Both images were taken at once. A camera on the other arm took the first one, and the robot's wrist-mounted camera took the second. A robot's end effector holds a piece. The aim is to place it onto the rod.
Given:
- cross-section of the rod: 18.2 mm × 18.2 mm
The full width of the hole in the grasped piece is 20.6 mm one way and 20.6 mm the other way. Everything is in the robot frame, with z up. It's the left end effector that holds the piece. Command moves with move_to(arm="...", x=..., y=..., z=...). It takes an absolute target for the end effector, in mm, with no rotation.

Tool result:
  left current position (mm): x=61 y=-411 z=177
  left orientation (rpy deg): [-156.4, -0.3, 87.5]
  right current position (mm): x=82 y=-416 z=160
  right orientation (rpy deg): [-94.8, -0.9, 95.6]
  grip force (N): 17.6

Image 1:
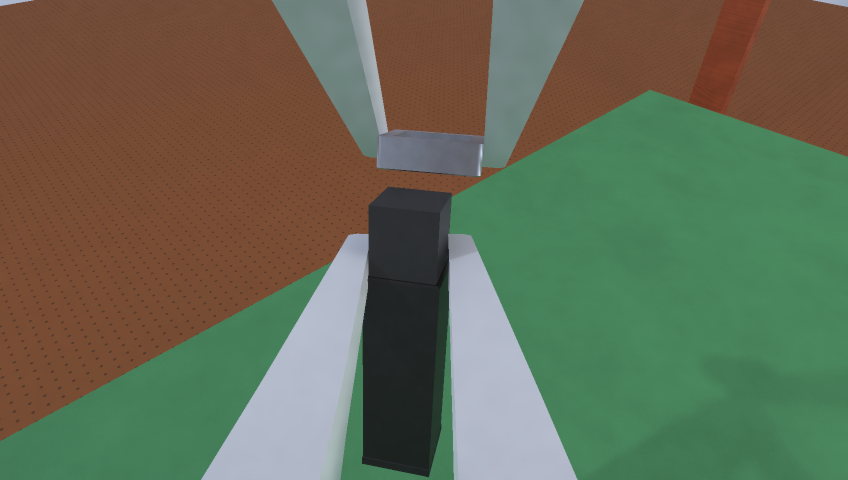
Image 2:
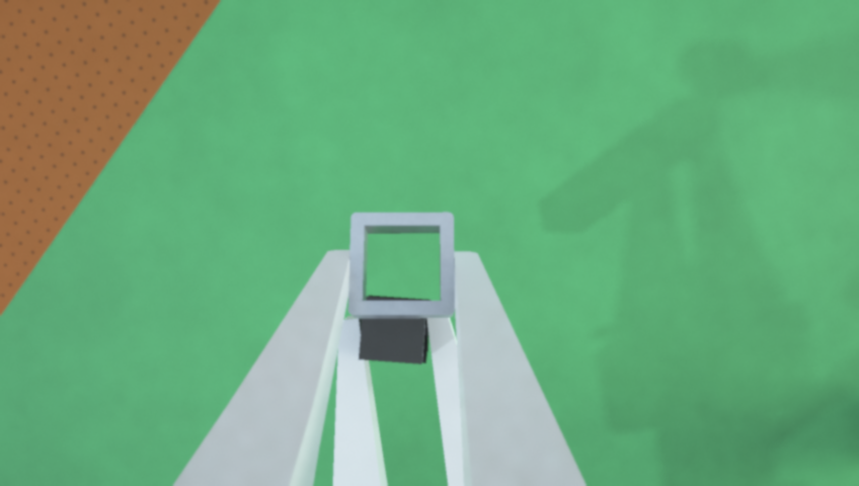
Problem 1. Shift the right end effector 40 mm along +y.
move_to(arm="right", x=82, y=-376, z=160)
